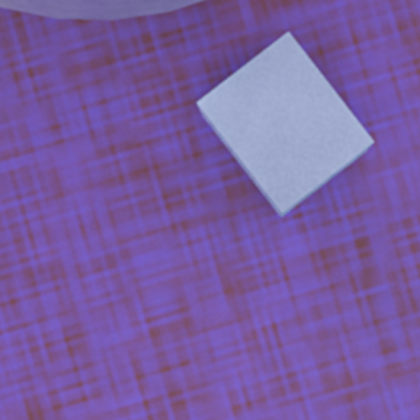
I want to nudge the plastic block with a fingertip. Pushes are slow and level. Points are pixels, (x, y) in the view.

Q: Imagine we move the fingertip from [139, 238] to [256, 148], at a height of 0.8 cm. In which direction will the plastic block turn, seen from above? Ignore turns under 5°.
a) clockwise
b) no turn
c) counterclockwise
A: b
